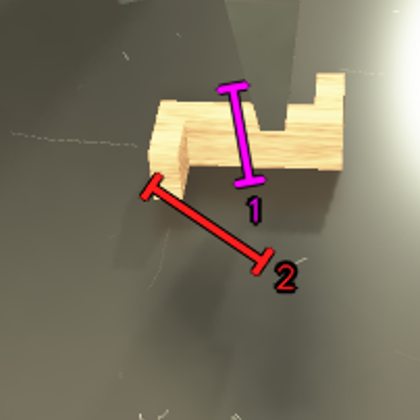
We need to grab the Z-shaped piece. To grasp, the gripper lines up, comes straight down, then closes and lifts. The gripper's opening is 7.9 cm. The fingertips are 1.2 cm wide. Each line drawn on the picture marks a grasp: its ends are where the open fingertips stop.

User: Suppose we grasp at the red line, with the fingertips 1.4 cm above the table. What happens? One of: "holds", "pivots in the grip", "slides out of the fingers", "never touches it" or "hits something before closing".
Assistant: hits something before closing
